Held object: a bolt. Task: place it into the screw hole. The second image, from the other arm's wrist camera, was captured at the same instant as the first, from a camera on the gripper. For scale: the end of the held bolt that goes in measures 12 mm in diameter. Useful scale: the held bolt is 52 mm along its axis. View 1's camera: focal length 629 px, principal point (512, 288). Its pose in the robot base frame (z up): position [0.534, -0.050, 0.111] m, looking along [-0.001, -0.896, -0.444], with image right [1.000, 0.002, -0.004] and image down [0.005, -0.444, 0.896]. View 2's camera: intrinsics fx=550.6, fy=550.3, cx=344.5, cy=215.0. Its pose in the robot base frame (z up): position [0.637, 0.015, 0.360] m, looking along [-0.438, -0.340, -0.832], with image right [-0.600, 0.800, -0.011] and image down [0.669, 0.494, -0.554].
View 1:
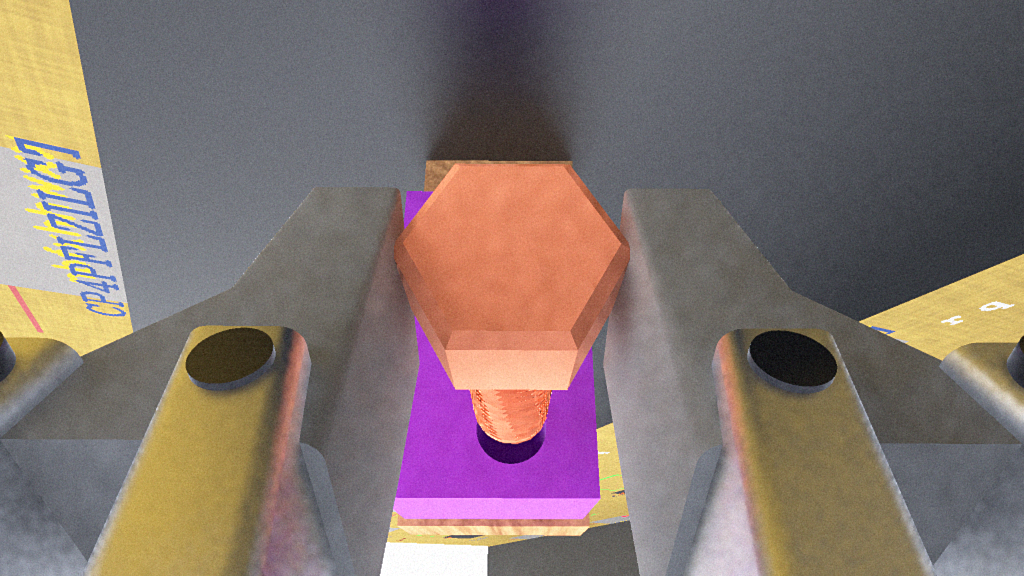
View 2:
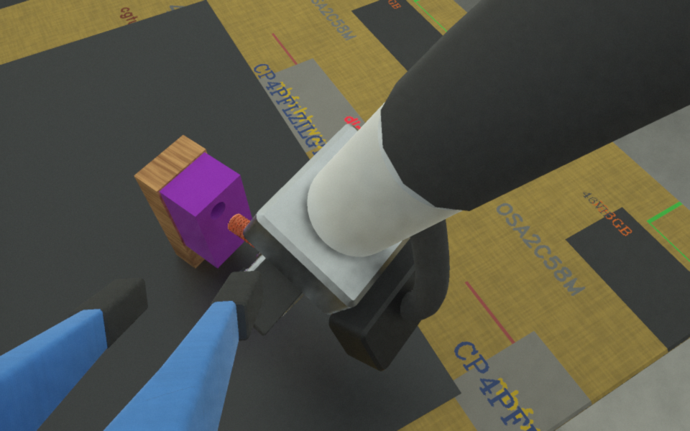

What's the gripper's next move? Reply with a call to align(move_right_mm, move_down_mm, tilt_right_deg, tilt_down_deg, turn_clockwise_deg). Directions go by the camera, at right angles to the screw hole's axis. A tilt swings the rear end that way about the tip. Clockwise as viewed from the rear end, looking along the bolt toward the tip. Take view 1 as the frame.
align(0.0, 0.1, 0, 0, 0)
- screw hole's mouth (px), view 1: (511, 428)
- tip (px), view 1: (511, 407)
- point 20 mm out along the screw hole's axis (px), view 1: (511, 396)
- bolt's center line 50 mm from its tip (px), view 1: (511, 253)
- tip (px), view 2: (234, 221)
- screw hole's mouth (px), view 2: (218, 210)
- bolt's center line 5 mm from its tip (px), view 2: (240, 226)
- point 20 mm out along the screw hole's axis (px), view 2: (242, 227)
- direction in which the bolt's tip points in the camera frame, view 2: [-0.80, -0.49, 0.34]
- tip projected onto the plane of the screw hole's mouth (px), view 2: (218, 210)
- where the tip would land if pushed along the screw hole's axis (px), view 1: (511, 428)
